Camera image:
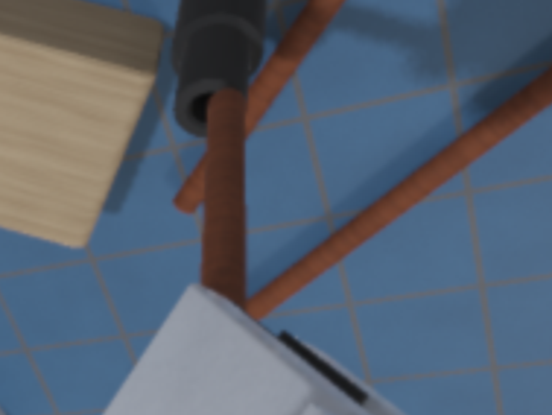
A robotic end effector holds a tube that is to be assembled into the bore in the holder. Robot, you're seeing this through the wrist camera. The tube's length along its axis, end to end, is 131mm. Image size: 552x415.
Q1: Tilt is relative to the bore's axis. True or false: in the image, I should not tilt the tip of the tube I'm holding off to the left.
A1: True

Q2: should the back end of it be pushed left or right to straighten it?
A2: left

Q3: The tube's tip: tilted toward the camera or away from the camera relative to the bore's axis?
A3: away

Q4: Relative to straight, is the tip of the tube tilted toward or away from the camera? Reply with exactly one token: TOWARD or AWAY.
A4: AWAY

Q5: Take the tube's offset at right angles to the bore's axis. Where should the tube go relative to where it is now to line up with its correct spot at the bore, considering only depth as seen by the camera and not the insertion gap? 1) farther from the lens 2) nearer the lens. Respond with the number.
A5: 1

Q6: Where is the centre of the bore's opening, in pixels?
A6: [209, 110]

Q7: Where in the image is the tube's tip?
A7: [226, 105]

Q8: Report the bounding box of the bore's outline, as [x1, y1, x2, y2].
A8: [190, 94, 228, 125]

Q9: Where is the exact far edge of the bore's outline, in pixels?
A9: [207, 125]

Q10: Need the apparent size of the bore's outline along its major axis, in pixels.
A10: 39 px

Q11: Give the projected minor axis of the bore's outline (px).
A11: 31 px

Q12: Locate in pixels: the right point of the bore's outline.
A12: [228, 110]

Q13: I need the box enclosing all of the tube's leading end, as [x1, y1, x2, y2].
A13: [208, 88, 245, 121]

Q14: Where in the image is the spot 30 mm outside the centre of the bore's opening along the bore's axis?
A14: [195, 219]

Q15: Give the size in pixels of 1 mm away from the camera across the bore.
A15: 4.9

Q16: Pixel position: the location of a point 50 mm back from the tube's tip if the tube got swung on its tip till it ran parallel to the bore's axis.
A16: [204, 306]

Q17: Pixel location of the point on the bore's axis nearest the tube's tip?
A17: [207, 124]

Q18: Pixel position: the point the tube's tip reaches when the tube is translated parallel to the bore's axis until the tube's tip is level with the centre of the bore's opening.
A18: [228, 91]
